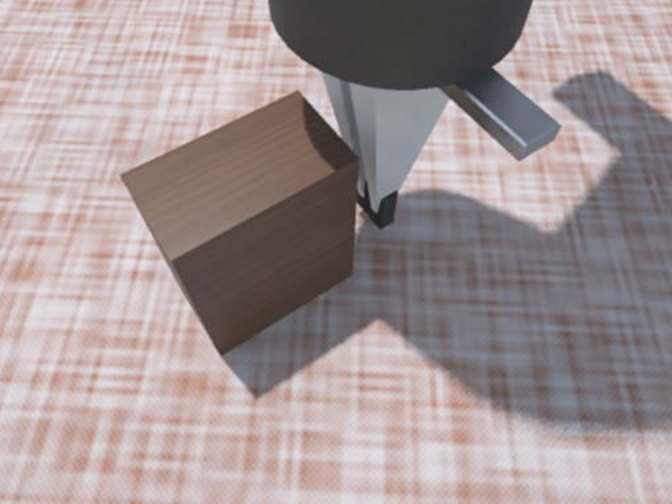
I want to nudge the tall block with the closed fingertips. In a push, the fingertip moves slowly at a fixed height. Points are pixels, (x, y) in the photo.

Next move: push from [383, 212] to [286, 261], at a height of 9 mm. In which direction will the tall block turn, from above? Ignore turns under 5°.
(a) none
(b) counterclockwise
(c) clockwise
a
